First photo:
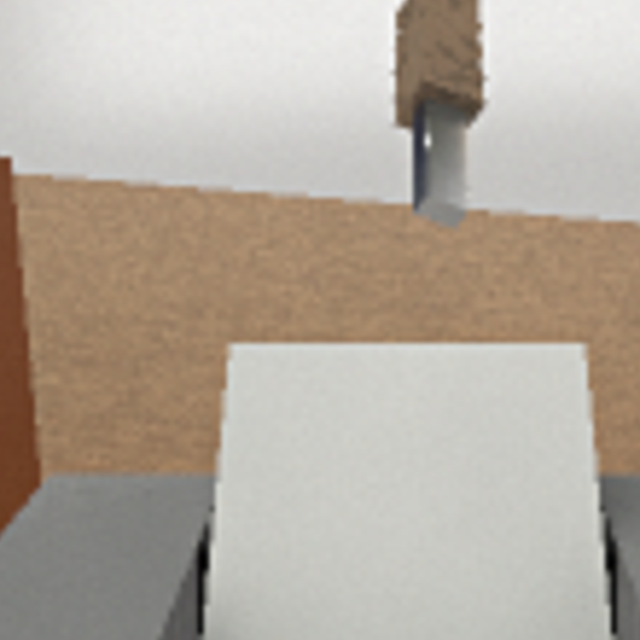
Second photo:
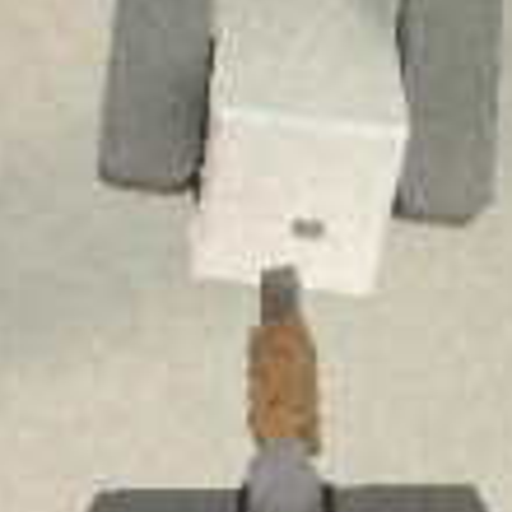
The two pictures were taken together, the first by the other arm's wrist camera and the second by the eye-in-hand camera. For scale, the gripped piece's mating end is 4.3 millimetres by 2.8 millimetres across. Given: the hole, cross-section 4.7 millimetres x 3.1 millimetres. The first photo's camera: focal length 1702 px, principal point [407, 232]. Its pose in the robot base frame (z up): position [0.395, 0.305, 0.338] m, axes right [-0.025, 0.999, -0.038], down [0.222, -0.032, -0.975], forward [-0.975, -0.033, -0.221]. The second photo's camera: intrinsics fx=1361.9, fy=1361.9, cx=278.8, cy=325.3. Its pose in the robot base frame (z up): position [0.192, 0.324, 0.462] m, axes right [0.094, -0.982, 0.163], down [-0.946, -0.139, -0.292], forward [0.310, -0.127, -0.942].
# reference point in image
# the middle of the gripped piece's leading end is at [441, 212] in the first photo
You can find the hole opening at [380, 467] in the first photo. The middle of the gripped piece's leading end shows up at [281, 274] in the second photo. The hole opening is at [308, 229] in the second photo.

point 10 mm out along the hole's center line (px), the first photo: [382, 372]
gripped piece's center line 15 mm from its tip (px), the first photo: [439, 98]
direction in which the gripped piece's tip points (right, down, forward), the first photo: [0.00, 0.72, -0.70]
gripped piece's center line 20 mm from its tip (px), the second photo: [283, 382]
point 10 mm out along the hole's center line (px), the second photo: [310, 273]
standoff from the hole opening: 22 mm
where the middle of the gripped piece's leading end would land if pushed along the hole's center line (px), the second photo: [279, 177]
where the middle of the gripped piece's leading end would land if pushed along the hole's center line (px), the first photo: [445, 406]
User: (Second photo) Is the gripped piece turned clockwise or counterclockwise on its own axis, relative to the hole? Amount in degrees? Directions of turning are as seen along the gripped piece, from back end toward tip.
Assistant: Can't tell exactly from this view: somewhere between 5° clockwise and 37° counterclockwise. I'd look again from closer, or from another side.
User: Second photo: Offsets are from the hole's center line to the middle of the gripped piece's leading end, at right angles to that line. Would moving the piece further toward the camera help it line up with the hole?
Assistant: No
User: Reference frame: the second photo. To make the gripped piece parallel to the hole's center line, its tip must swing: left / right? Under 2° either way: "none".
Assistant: none
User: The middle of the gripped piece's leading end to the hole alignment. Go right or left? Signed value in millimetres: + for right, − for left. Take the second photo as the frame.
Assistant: 4
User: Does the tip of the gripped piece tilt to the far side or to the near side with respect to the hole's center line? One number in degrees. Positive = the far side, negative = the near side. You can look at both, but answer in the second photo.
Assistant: 0
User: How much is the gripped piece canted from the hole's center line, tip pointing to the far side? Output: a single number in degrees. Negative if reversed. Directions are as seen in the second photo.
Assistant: 0
